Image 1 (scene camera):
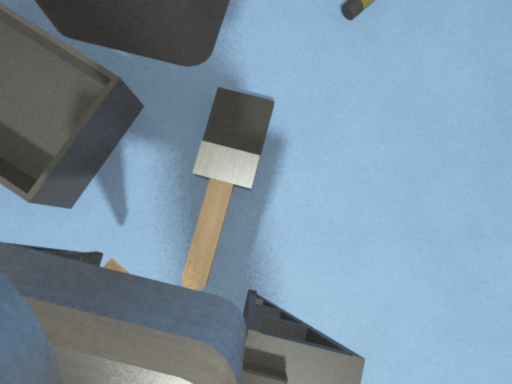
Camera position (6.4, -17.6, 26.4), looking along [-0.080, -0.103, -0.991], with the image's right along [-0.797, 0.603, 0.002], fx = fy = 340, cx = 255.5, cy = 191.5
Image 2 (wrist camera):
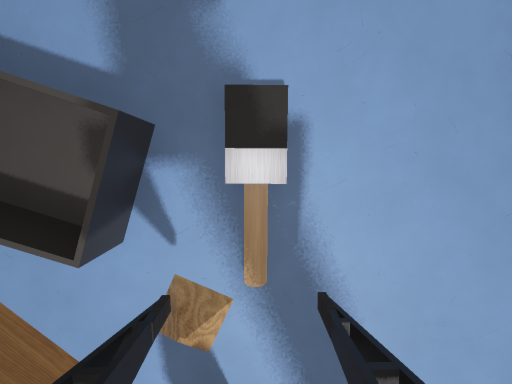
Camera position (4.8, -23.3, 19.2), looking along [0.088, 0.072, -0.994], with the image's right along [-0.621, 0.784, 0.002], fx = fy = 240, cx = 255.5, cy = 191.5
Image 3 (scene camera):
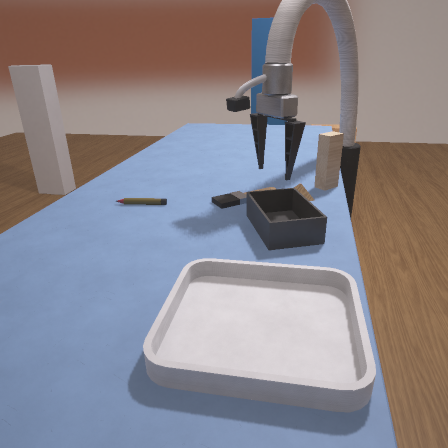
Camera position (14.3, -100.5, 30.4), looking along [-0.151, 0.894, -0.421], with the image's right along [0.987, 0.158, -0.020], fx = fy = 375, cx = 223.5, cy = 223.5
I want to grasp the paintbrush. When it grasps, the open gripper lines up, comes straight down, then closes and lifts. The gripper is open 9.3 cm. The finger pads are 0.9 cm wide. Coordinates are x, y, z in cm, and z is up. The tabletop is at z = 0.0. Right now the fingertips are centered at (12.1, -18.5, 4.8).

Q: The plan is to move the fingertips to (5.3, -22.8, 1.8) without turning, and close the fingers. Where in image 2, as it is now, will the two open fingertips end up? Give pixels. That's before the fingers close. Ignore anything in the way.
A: (191, 175) and (320, 173)

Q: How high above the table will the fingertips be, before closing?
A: 1.8 cm

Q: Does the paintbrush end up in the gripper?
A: No.

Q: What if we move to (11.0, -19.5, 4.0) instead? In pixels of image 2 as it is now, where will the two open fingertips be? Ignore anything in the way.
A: (172, 275) and (313, 272)

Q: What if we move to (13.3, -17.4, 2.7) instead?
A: (182, 308) and (310, 306)

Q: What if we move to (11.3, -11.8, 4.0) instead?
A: (261, 344) and (396, 342)
